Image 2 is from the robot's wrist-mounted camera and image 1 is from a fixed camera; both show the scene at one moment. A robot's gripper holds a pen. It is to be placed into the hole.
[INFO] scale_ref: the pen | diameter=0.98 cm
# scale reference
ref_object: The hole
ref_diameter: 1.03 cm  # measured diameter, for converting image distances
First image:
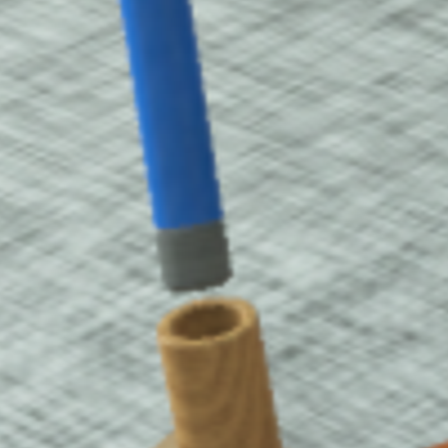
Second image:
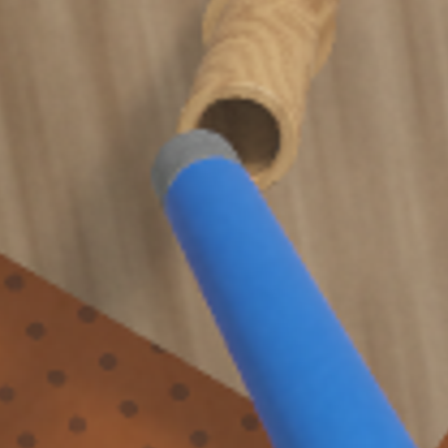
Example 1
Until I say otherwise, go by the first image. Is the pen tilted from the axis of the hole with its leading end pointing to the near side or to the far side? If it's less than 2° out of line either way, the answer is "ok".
Near side
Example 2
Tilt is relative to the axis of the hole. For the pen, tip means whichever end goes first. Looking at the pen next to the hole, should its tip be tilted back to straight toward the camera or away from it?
Its tip should be tilted back away from the camera.
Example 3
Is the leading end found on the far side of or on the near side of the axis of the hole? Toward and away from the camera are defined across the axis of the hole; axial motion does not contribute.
Near side
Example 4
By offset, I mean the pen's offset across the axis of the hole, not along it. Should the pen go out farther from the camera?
Yes
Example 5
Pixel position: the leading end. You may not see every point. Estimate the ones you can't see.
(199, 288)
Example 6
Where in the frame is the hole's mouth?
(206, 320)
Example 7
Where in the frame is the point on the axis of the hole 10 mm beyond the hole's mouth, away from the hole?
(195, 257)
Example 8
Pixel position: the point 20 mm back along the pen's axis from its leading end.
(177, 145)
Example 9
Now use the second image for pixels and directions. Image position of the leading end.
(192, 167)
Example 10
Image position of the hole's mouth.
(236, 140)
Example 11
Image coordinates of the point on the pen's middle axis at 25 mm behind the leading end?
(244, 264)
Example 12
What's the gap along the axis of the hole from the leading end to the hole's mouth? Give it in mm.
7 mm
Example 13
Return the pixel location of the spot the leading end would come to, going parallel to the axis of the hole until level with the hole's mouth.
(201, 142)
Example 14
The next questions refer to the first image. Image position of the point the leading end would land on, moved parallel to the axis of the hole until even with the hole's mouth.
(207, 333)
